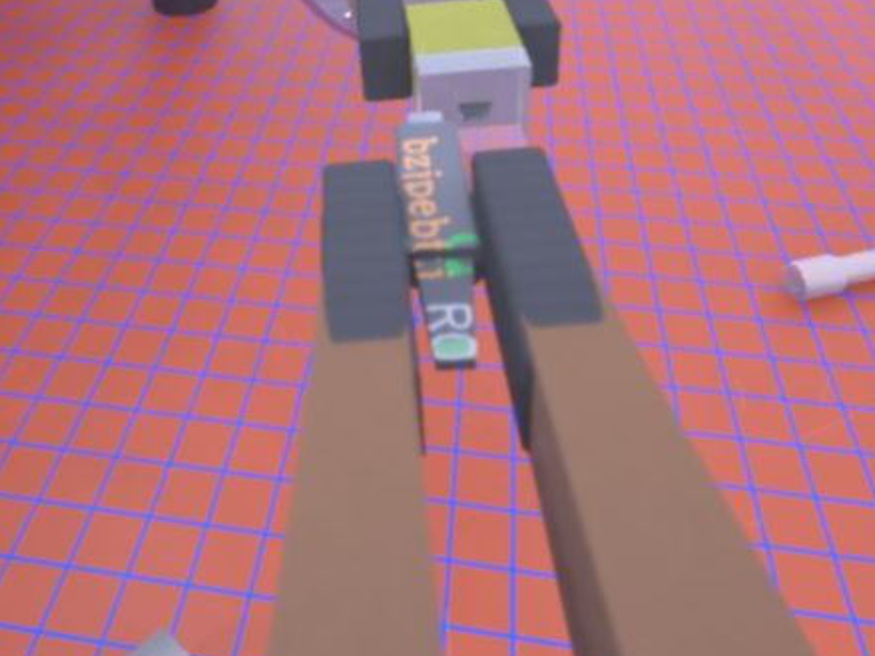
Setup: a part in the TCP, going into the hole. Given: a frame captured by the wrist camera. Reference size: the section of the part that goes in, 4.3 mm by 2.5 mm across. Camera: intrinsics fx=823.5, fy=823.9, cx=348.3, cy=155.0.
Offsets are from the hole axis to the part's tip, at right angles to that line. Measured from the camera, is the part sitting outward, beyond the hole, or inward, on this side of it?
Inward
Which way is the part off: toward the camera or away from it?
Toward the camera, 4.9 mm.
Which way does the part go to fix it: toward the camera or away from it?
Away from the camera, 4.9 mm.
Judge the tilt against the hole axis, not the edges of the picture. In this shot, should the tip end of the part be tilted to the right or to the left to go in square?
It should be tilted to the left.
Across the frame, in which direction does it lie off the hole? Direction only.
left
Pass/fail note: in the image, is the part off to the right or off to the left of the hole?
Off to the left
